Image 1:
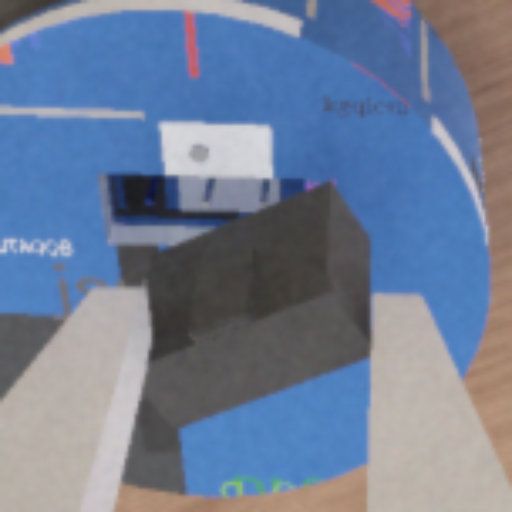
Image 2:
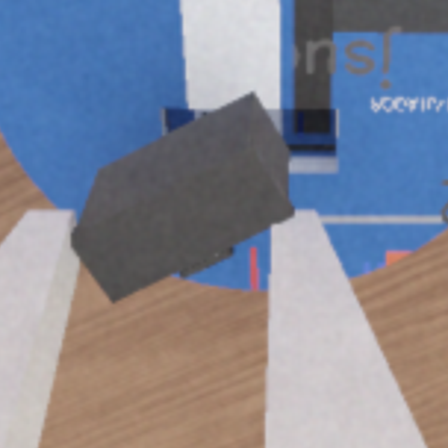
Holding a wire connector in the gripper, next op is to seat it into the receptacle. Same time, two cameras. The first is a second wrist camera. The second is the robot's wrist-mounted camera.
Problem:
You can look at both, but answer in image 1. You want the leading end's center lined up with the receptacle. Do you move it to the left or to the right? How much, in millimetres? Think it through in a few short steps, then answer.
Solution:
Leading end at (262, 244), receptacle at (204, 211)
Gap along the axis ≈ 5.2 mm
Pushed straight in, it lands at (266, 217)
Its miss has a component of 61.7 px to the right
Scale that way ≈ 9.6 px/mm
Offset = 61.7 / 9.6 = 6.4 mm
Answer: 6.4 mm left
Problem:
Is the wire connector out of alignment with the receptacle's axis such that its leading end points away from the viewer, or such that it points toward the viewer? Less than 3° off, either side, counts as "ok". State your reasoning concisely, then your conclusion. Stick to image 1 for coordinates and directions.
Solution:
Leading end at (262, 244)
10 mm back along its center line: (255, 310)
If it were straight, that would be at (254, 302)
The difference has a component of 7.4 px away from the viewer
At about 8.11 px/mm, that's 7.4 / 8.11 = 0.9 mm
Its rear end leans asin(0.9 / 10) = 5° that way, so its leading end points toward the viewer
Answer: toward
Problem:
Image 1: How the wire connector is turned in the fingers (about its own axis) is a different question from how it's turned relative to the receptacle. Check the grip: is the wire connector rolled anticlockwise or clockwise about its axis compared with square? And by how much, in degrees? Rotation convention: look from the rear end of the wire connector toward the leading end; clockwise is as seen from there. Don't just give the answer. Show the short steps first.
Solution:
Across its leading end, its midline runs from (176, 279) to (351, 208)
Square in the fingers, that would run from (159, 242) to (363, 246)
So it's rolled about 28° anticlockwise
Answer: 28° anticlockwise
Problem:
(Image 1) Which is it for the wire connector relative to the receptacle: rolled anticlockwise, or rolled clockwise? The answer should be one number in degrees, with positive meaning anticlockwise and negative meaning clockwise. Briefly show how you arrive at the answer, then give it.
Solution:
Across its leading end, its midline runs from (176, 279) to (351, 208)
Matched to the receptacle, that would run from (159, 242) to (363, 246)
So it's rolled about 28° anticlockwise
Answer: 28
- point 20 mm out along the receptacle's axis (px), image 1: (180, 327)
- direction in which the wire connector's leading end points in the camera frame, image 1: [-0.05, -0.72, 0.70]
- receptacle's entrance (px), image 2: (250, 141)
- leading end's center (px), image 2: (194, 158)
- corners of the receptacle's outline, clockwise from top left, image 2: (160, 108), (338, 109), (337, 172), (165, 171)
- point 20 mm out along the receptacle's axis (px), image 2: (244, 231)
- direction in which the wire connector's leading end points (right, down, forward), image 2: [-0.04, -0.51, 0.86]
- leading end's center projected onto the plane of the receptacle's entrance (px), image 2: (197, 137)
